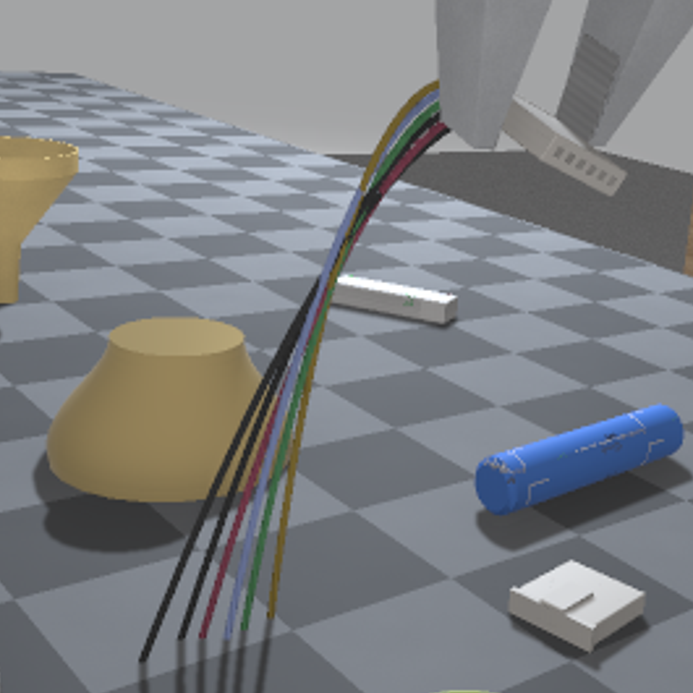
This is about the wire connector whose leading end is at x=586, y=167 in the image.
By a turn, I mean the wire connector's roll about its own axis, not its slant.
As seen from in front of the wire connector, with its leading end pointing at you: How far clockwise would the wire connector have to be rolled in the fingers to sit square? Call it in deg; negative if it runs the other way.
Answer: -22
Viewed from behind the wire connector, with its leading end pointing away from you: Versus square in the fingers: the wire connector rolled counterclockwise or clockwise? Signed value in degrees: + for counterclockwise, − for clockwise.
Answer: 22
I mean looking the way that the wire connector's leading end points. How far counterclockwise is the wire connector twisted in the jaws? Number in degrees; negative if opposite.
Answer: 22
